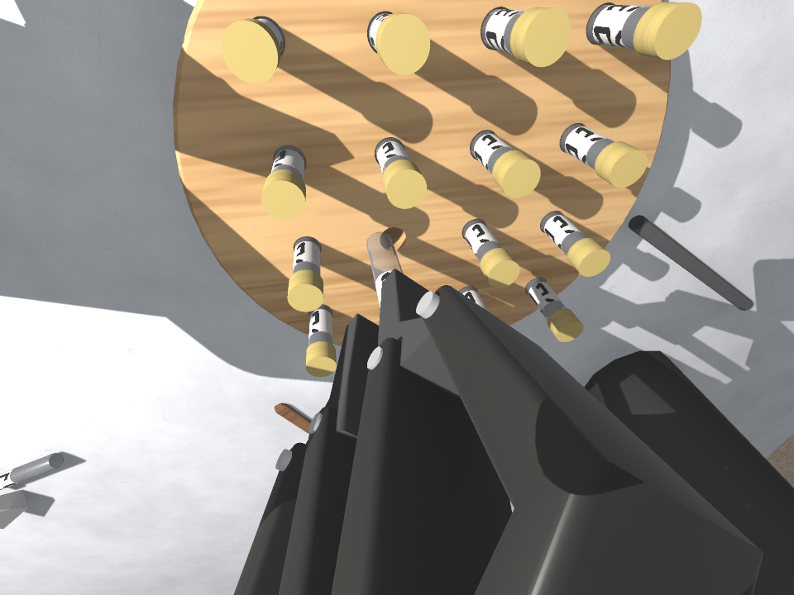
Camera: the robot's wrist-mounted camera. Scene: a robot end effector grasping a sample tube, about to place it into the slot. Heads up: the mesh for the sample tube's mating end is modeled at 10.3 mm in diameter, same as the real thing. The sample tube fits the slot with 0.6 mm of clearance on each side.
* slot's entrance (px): (393, 239)
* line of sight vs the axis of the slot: 31°
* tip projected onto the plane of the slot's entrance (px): (376, 230)
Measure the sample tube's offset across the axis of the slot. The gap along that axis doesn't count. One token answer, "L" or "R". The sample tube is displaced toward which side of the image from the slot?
L
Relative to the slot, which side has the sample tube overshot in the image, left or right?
Left
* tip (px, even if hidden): (379, 242)
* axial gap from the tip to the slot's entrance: 0.010 m
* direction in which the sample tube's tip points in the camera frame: [-0.17, -0.58, 0.80]
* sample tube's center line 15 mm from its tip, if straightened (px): (384, 262)
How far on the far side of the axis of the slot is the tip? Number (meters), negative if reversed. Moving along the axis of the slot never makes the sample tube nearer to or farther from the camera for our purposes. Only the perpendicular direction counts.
-0.006
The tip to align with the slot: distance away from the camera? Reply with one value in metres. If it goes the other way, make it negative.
+0.006
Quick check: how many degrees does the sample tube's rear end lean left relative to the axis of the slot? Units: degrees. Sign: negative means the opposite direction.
-1
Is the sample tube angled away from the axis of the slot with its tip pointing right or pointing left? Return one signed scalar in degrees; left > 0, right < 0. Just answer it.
+1
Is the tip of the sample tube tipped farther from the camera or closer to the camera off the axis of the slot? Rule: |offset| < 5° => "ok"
ok
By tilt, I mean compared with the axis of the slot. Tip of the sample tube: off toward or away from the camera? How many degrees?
Away, 2°
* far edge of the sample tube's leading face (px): (381, 252)
